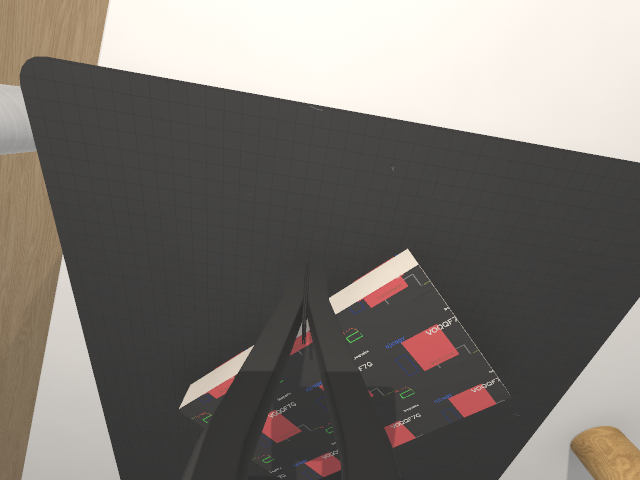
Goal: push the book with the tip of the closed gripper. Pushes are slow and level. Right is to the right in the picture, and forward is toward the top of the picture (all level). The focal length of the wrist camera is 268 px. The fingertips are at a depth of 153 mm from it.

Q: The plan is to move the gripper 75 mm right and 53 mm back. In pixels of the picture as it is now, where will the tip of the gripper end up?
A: (424, 343)

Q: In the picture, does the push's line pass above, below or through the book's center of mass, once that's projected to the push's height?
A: Above it

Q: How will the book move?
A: It slides, and turns clockwise by about 30° (seen from above).
